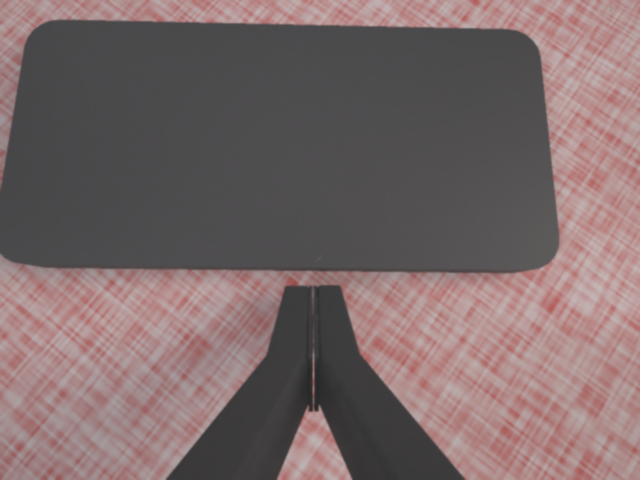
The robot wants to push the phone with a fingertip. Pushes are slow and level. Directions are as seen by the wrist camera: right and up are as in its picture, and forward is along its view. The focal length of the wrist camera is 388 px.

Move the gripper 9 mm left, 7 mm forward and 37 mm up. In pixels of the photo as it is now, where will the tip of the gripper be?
(284, 182)

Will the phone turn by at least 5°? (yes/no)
no
